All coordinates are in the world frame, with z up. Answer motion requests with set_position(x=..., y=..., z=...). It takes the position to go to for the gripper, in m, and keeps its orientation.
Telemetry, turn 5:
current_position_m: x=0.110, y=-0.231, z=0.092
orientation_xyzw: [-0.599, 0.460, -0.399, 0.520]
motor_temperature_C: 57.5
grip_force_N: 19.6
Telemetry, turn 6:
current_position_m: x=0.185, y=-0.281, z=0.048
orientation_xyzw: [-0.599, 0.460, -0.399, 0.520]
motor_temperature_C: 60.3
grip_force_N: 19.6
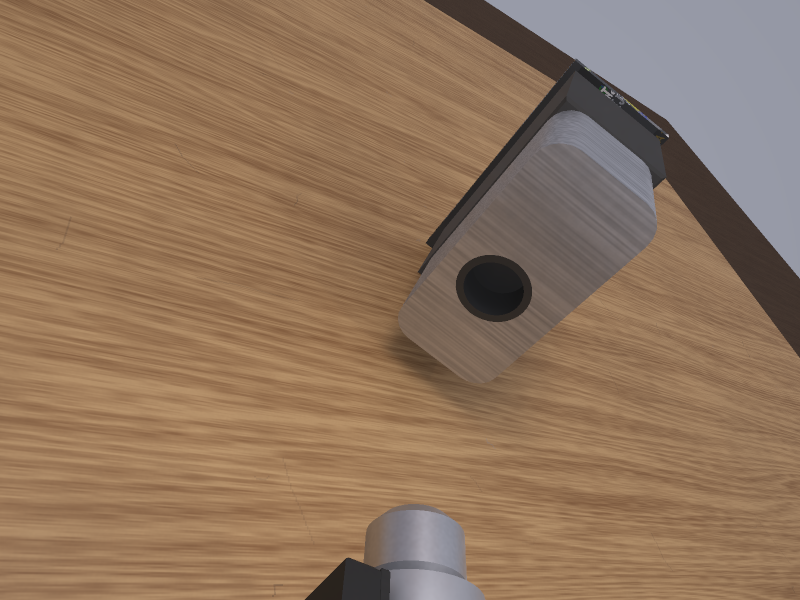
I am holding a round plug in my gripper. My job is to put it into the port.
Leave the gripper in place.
set_position(x=0.185, y=-0.281, z=0.048)
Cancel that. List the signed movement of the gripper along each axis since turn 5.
x=0.075, y=-0.050, z=-0.044
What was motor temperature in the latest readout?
60.3 C
